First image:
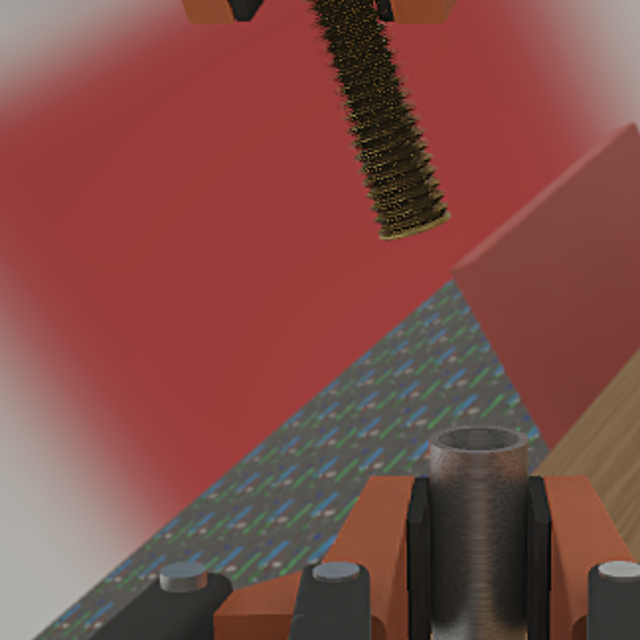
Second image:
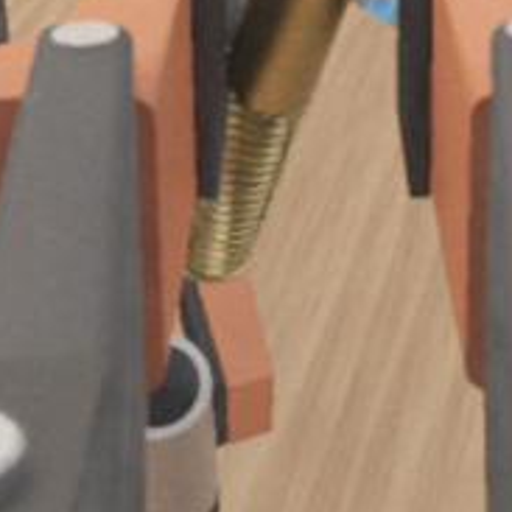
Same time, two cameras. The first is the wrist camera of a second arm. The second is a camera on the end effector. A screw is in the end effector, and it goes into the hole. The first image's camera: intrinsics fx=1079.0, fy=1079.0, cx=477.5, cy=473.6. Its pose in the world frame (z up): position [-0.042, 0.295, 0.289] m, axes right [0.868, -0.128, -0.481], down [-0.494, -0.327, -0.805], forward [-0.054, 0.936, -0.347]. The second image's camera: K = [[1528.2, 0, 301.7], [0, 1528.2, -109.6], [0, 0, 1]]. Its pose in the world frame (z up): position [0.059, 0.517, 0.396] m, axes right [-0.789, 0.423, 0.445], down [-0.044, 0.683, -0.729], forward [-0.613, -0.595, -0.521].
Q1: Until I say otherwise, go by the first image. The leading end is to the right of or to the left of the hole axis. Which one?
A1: Left
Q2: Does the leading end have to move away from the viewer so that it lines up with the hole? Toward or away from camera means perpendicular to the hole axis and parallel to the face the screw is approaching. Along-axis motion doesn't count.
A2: Yes
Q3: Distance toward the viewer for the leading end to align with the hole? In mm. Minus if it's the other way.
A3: -1.7
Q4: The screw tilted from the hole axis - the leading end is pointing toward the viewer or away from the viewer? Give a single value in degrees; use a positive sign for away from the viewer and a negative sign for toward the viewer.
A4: 5
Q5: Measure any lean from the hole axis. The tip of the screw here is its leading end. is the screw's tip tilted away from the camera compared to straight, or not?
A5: yes
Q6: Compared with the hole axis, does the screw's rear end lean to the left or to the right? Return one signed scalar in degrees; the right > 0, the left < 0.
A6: -17
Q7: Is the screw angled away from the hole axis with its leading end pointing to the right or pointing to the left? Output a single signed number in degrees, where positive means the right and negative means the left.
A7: 17
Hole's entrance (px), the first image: (478, 438)
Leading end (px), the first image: (416, 228)
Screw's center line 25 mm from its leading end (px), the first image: (352, 26)
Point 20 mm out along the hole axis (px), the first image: (478, 294)
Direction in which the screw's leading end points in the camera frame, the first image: [0.28, 0.88, 0.38]
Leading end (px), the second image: (206, 249)
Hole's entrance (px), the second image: (156, 384)
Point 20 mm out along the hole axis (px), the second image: (146, 317)
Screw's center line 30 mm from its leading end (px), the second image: (270, 74)
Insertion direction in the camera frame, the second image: [-0.02, 0.64, 0.77]
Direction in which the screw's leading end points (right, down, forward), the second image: [-0.26, 0.74, 0.62]
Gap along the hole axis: 28.7 mm
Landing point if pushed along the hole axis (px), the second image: (213, 353)
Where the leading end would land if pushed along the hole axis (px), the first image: (420, 442)
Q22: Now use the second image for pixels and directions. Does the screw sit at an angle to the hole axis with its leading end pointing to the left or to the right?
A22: Left
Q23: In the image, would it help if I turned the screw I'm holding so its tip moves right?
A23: Yes
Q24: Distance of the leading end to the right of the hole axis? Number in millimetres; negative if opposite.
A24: 7.6
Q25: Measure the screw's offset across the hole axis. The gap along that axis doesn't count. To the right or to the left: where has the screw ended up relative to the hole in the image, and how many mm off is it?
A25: To the right, 7.6 mm
